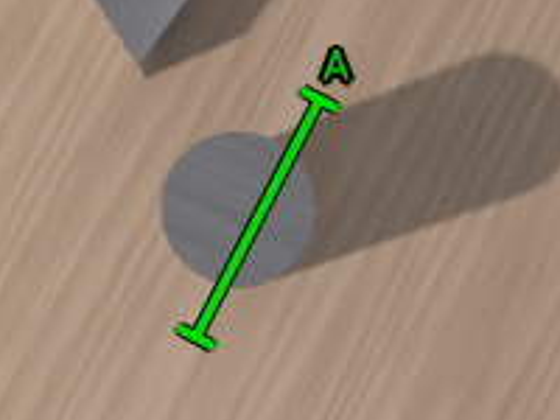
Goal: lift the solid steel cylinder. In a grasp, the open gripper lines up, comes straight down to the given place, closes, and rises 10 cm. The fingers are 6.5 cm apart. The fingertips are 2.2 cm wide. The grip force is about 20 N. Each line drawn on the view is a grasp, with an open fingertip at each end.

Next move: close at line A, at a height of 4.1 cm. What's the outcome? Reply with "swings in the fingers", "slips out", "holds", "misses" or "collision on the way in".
holds
